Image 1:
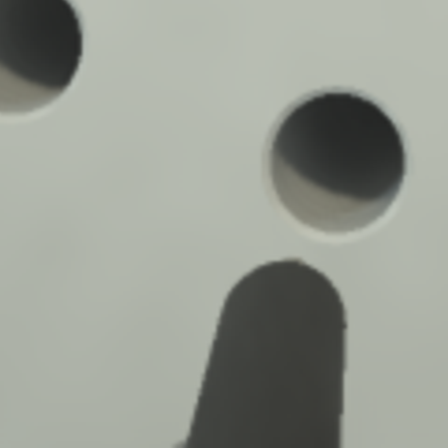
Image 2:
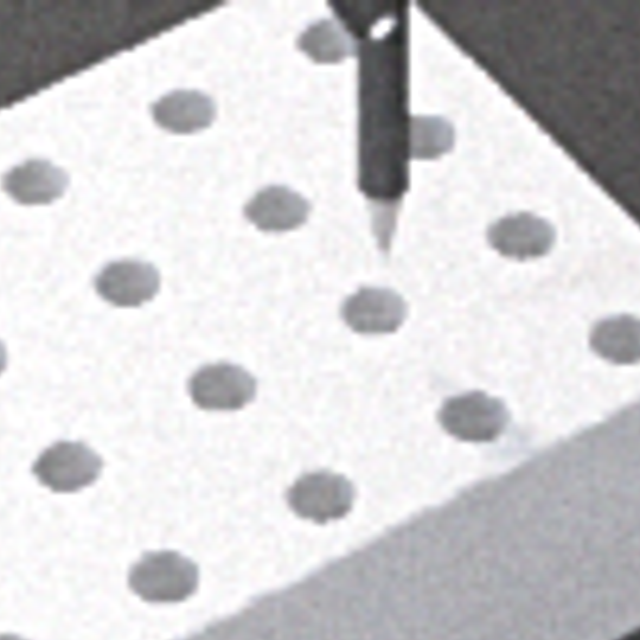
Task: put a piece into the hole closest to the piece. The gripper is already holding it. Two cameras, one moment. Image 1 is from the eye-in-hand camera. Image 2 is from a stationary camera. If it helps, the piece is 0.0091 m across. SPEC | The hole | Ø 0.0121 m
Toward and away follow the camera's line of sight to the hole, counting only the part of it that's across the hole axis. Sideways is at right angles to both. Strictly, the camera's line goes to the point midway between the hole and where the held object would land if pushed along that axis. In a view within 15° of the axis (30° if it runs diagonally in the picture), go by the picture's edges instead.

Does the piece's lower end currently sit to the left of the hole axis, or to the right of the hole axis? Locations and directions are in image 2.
right
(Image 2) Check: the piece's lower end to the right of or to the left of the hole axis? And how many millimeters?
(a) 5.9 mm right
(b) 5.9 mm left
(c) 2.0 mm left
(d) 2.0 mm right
d
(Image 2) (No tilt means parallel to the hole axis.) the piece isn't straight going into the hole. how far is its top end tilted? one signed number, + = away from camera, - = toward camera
+4°
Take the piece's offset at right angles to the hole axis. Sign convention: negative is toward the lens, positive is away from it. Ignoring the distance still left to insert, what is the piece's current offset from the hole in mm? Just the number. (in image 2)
-4.3
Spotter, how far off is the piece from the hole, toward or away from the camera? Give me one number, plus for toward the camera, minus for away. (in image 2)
+4.3 mm
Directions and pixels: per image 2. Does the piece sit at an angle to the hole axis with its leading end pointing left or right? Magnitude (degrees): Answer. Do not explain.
4° left
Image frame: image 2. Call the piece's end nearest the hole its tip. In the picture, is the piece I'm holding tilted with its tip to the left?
Yes
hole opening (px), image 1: (336, 164)
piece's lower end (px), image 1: (293, 259)
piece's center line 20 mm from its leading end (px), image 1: (279, 344)
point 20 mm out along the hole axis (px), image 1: (305, 227)
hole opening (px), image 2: (374, 308)
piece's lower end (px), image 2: (383, 267)
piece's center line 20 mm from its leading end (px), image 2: (383, 165)
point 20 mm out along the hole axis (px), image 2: (367, 216)
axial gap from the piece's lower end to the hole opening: 12.8 mm
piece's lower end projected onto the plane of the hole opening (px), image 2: (388, 325)
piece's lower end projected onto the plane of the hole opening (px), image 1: (314, 215)
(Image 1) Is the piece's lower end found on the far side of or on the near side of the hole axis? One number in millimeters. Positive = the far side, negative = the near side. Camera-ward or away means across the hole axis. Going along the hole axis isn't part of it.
4.8
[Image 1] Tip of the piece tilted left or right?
Left
